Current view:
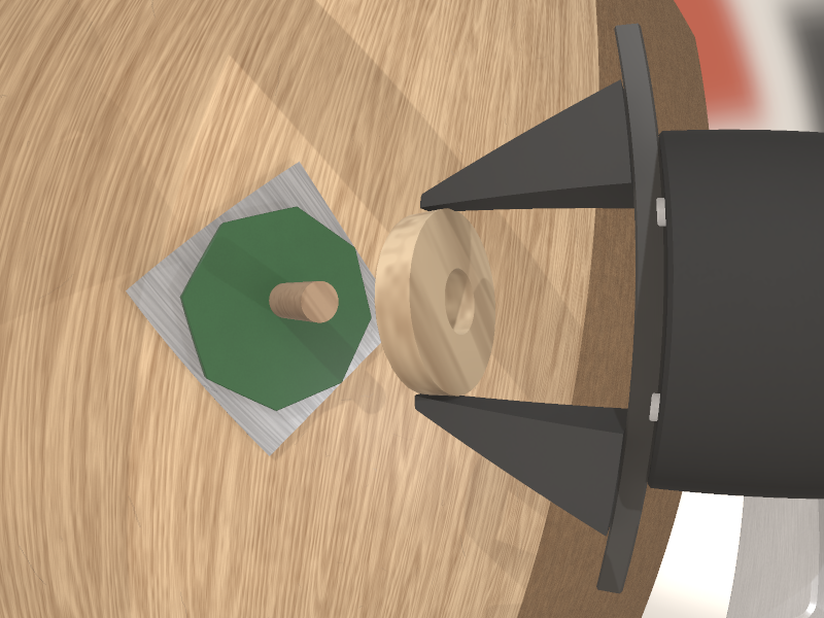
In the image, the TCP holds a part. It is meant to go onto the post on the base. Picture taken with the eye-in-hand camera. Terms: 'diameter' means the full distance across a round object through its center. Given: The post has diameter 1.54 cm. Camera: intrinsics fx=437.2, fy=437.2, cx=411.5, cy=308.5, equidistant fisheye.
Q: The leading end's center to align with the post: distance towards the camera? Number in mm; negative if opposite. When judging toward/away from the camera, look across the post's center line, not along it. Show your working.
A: Leading end at (428, 303), post at (320, 301)
Gap along the axis ≈ 61.6 mm
Pushed straight on, it lands at (321, 300)
Its miss has a component of 1.1 px away from the camera
Scale that way ≈ 2.43 px/mm
Offset = 1.1 / 2.43 = 0.5 mm
Final answer: 0.5

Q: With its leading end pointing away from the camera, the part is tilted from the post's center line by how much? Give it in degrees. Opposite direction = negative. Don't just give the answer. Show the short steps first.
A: Leading end at (428, 303)
10 mm back along its center line: (464, 301)
If it were straight, that would be at (456, 304)
The difference has a component of 10.1 px away from the camera
At about 3.03 px/mm, that's 10.1 / 3.03 = 3.3 mm
Its rear end leans asin(3.3 / 10) = 19° that way, so its leading end points towards the camera
Final answer: -19

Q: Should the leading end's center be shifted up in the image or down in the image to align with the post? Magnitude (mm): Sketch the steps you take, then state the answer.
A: Leading end at (428, 303), post at (320, 301)
Gap along the axis ≈ 61.6 mm
Pushed straight on, it lands at (321, 300)
Its miss has a component of 1.7 px up in the image
Scale that way ≈ 2.72 px/mm
Offset = 1.7 / 2.72 = 0.6 mm
Final answer: 0.6 mm down

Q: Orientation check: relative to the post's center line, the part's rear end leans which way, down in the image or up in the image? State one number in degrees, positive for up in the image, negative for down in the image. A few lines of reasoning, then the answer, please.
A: Leading end at (428, 303)
10 mm back along its center line: (464, 301)
If it were straight, that would be at (456, 304)
The difference has a component of 3.9 px up in the image
At about 4.22 px/mm, that's 3.9 / 4.22 = 0.9 mm
Its rear end leans asin(0.9 / 10) = 5° that way, so its leading end points down in the image
Final answer: 5

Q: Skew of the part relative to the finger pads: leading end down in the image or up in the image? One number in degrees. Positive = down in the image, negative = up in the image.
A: 5

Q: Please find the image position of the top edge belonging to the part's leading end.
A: (425, 216)

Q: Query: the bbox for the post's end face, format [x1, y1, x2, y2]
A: [301, 281, 338, 322]

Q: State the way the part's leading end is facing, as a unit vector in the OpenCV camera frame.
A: [-0.84, 0.05, 0.54]

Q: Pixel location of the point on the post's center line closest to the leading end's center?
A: (427, 306)
